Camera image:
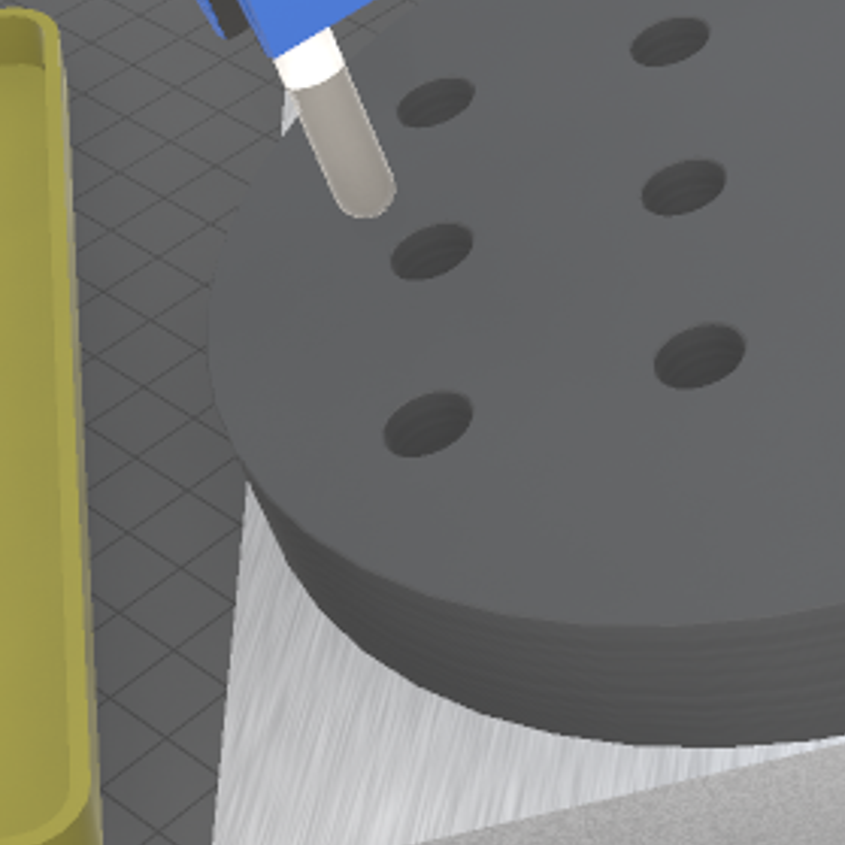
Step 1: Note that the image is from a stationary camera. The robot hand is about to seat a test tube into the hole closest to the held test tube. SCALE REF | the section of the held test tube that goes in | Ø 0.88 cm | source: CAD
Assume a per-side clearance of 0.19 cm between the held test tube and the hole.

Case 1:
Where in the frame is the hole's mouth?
(430, 250)
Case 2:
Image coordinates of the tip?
(375, 212)
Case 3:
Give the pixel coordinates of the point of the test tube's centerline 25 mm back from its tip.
(310, 63)
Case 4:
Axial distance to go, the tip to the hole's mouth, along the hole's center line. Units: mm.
10.5 mm
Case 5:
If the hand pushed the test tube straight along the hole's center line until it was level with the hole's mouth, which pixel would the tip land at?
(398, 268)
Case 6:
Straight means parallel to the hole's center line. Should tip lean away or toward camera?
away
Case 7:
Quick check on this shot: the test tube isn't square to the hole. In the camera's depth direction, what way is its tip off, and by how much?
Toward the camera, 9°
